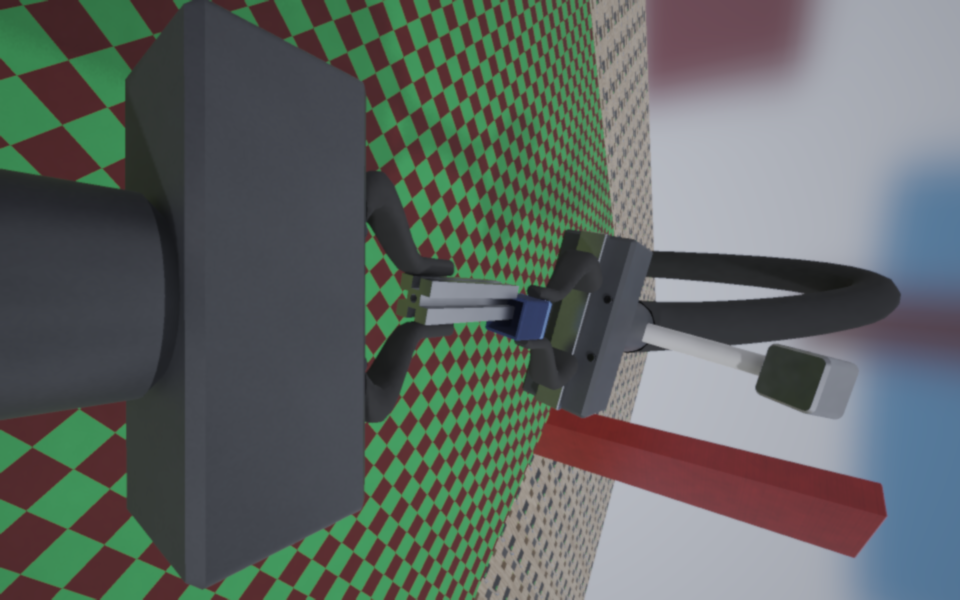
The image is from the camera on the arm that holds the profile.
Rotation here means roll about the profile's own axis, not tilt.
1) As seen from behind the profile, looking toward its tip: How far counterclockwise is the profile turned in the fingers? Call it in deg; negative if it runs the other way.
-13
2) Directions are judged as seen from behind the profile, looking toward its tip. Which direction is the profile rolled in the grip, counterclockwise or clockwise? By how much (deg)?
Clockwise, 13°
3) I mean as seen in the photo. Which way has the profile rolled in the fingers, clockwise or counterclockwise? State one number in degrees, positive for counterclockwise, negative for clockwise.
-13
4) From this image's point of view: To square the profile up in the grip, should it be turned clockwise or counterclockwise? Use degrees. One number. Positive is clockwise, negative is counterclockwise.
-13
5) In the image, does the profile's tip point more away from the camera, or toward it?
Away
